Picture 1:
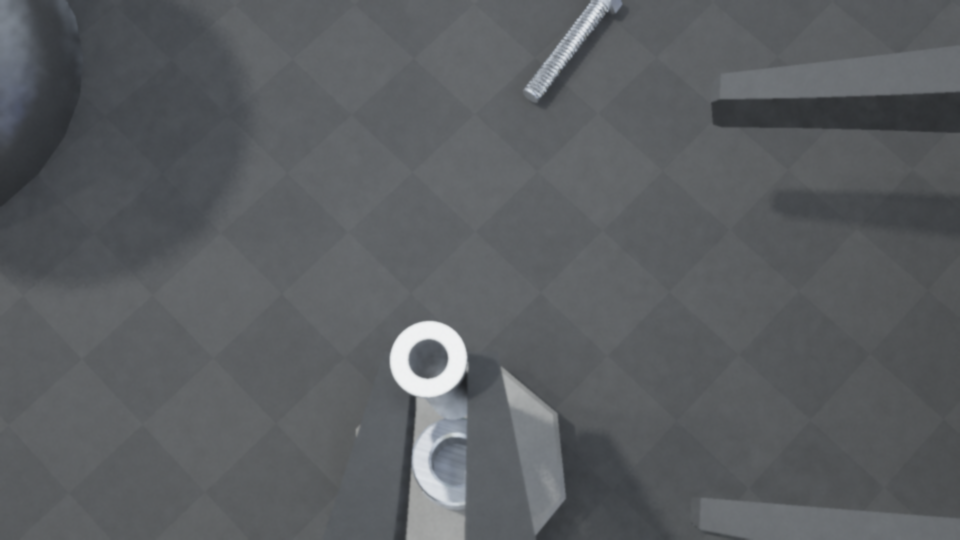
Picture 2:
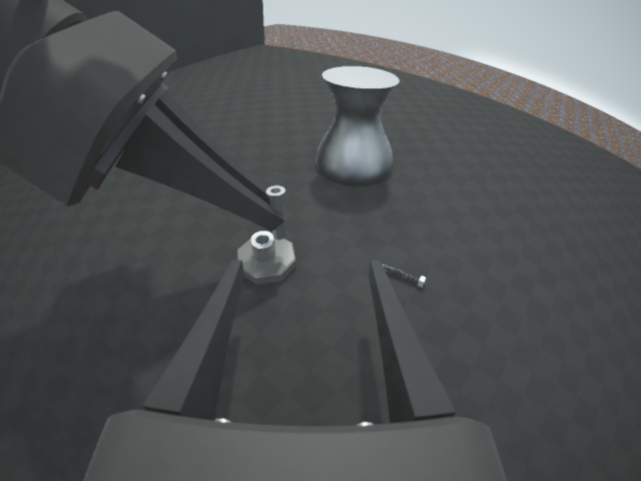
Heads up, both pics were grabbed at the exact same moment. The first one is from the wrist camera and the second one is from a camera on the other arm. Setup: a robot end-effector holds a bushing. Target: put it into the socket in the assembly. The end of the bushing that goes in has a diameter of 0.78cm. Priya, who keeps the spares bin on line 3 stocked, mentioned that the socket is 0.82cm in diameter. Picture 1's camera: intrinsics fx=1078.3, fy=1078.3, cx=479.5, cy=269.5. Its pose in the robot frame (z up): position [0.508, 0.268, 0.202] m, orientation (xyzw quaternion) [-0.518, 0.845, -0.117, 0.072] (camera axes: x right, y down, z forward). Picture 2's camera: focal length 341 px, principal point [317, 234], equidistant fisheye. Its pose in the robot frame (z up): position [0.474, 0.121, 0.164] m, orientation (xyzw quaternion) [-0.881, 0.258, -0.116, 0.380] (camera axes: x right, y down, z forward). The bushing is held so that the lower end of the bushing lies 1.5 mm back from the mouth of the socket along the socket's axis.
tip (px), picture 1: [453, 396]
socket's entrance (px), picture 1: [455, 460]
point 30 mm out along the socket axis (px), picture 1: [450, 438]
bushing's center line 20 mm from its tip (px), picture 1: [438, 374]
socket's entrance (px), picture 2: [262, 239]
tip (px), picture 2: [279, 235]
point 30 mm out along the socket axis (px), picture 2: [256, 199]
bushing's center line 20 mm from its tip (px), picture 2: [277, 208]
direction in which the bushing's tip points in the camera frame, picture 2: [0.00, 0.79, 0.62]
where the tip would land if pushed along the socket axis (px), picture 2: [279, 237]
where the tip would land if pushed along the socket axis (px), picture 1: [453, 397]
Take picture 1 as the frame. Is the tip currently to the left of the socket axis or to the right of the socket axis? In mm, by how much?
0 mm
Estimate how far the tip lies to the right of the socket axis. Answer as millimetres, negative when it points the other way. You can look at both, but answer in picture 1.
0
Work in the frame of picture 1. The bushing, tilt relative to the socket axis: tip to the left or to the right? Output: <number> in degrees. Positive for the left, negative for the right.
-5
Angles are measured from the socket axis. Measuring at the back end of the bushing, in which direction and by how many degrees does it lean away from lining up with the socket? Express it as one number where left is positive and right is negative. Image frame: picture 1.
+5°
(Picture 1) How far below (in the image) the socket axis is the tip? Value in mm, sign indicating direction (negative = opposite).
-11
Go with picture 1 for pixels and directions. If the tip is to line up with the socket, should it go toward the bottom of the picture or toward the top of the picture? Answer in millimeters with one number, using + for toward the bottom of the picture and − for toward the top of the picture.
11
